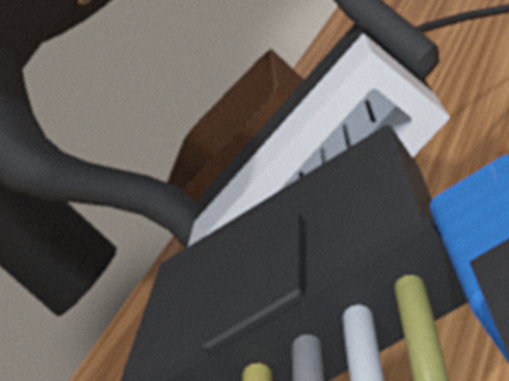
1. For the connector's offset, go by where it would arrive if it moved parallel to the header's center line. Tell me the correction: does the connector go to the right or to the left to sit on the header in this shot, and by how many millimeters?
To the right, 4 millimeters
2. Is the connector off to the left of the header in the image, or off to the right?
It's off to the left.
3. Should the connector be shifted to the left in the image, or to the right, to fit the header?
It should be shifted to the right.
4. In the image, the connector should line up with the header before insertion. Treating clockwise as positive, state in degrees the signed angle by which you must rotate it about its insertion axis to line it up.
-15.6°
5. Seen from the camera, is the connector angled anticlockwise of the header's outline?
No
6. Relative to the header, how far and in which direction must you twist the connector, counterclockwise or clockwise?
Twist it 15.6° counterclockwise.
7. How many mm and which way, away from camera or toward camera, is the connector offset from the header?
4 mm toward the camera.
